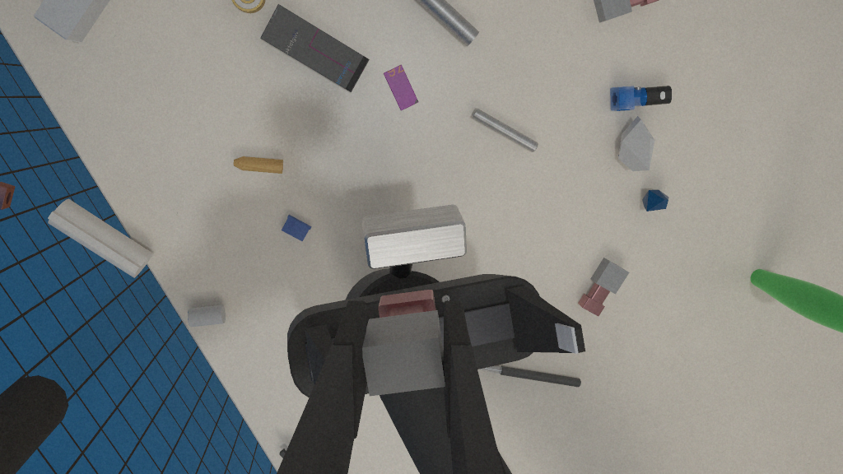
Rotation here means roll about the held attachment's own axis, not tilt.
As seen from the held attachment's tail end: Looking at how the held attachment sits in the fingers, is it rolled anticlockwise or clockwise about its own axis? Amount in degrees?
anticlockwise, 8 deg
